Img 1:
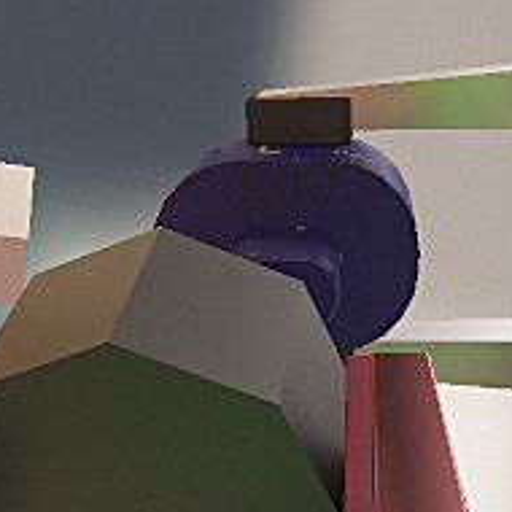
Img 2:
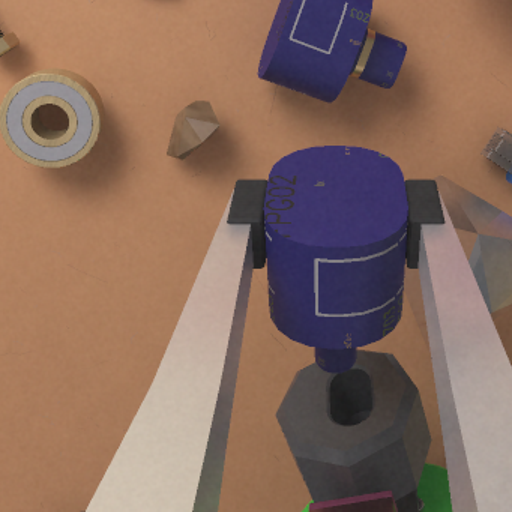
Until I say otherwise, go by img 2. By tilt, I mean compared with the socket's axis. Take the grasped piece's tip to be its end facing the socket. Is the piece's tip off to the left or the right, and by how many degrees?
The left, 14°
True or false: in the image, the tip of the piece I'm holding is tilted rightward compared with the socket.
False
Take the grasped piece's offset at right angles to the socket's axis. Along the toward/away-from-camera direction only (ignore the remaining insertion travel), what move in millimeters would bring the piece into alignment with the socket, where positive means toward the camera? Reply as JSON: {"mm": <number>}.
{"mm": -7.2}
